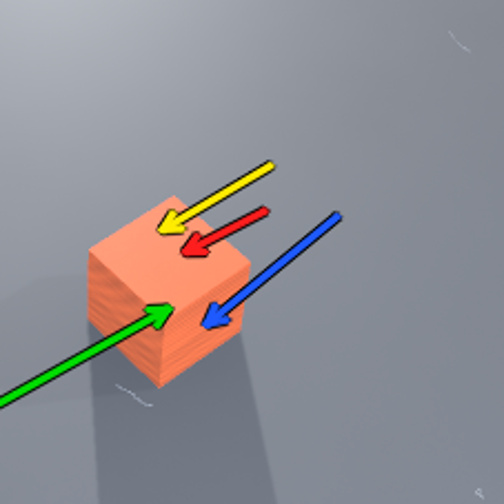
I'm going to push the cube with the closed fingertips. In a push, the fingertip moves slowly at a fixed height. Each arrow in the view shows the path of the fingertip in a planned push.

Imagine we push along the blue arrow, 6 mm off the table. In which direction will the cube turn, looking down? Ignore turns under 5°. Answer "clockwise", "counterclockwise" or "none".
clockwise

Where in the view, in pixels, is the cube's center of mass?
(166, 291)

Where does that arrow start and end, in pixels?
From (337, 216) to (207, 324)
